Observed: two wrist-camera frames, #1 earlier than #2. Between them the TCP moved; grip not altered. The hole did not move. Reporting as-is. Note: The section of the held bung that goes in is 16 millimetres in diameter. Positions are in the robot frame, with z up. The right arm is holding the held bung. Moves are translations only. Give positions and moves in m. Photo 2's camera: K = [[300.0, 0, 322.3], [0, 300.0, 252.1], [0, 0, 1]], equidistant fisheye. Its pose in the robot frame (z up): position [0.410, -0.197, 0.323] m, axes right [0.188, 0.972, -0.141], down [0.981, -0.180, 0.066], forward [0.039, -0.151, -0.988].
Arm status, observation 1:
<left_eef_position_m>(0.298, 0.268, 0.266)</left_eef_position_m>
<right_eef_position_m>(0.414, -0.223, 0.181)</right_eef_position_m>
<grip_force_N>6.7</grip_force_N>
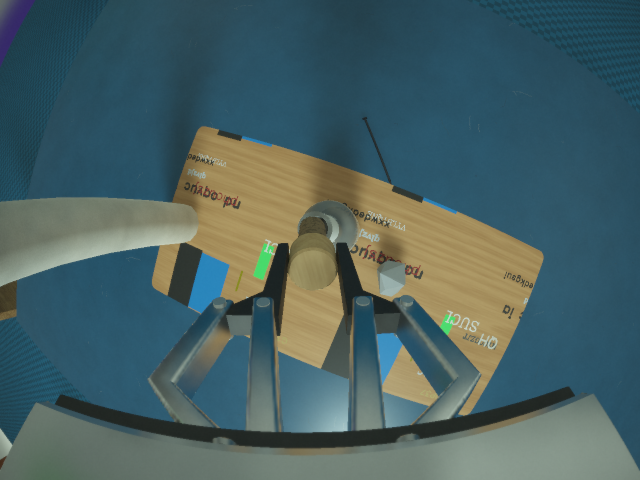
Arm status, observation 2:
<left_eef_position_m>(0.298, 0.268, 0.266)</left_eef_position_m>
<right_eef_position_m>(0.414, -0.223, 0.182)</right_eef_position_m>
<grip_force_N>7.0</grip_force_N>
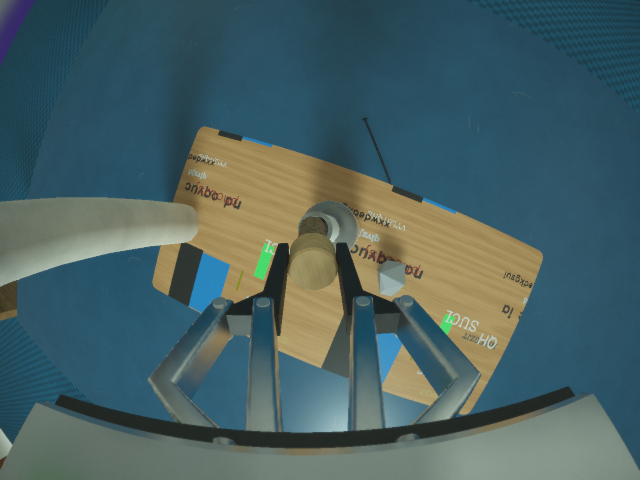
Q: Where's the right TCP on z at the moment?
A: 0.182 m
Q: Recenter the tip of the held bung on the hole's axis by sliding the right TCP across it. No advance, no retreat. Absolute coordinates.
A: (0.414, -0.224, 0.182)
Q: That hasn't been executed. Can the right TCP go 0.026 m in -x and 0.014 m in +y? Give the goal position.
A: (0.388, -0.209, 0.182)
